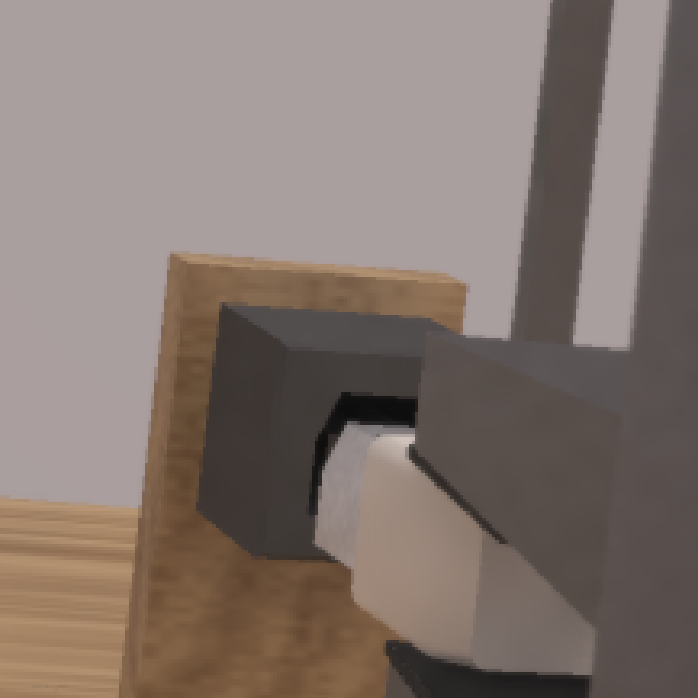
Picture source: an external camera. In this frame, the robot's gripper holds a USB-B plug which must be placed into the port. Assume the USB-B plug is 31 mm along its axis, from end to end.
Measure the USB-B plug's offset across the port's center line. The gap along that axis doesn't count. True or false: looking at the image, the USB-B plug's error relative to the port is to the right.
False
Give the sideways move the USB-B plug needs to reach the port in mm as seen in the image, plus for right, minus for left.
+2.8 mm
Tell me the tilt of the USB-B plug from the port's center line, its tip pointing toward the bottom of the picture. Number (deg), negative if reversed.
1
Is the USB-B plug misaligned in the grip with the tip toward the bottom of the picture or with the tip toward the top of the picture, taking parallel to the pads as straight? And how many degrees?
0 degrees
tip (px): (383, 485)
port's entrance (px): (379, 457)
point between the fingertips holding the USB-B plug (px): (505, 557)
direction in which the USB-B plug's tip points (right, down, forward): [-0.31, -0.07, 0.95]
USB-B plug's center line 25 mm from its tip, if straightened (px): (522, 581)
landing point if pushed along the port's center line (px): (336, 453)
